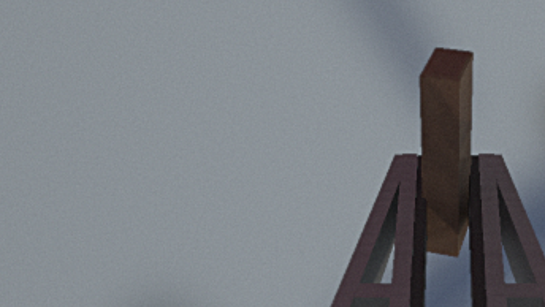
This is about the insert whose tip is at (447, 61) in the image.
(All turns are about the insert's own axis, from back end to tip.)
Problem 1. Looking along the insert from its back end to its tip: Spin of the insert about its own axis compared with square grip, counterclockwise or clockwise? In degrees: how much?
14° counterclockwise

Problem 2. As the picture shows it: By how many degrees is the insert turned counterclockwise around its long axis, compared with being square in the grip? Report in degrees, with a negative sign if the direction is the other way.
-14
